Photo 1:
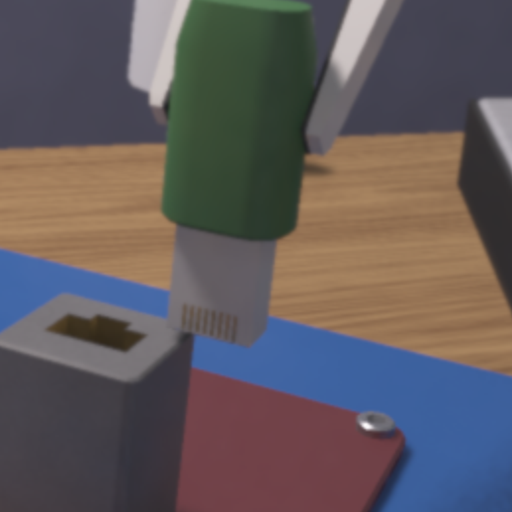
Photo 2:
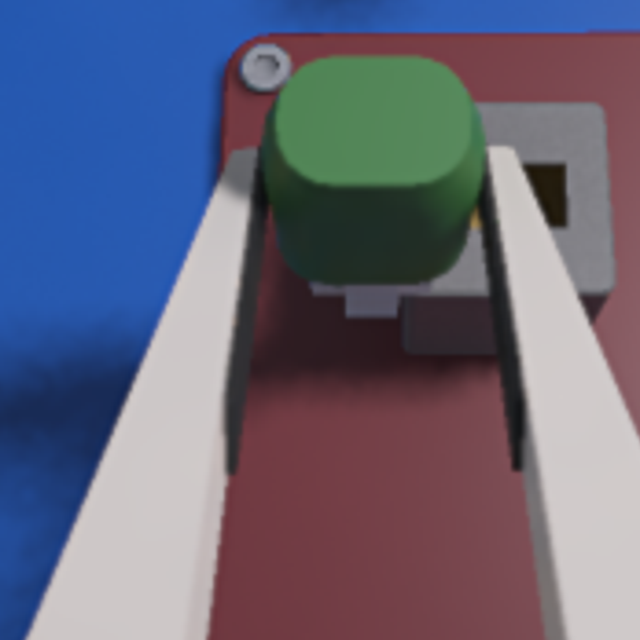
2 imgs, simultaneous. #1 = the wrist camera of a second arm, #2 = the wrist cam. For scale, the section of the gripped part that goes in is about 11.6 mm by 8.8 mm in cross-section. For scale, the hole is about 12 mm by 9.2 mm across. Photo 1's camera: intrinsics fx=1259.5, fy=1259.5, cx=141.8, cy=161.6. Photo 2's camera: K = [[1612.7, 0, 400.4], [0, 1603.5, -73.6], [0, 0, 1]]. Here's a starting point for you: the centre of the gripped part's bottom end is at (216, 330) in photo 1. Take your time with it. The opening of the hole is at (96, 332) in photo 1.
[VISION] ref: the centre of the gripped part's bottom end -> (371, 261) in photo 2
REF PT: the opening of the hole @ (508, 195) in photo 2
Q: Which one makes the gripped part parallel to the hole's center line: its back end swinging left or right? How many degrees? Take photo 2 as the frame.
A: 0°
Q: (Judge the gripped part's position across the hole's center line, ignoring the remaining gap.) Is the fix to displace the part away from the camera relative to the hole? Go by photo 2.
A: Yes
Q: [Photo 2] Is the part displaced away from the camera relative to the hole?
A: No
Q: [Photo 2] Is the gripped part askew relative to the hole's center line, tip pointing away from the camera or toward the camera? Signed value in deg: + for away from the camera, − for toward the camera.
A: 0
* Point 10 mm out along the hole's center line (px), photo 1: (102, 260)
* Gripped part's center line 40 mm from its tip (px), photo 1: (248, 29)
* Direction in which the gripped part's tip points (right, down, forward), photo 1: [-0.08, 0.96, 0.27]
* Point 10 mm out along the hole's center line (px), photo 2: (516, 166)
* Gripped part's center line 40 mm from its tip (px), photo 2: (373, 134)
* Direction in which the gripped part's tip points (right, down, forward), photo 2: [-0.02, 0.43, 0.90]
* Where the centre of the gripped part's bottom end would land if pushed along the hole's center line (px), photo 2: (371, 265)
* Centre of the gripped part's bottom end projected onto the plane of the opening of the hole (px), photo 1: (215, 340)
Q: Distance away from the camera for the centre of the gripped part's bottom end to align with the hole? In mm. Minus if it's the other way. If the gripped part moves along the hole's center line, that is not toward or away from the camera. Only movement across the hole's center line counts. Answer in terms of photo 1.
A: -1.5
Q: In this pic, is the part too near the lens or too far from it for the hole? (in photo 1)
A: Too far
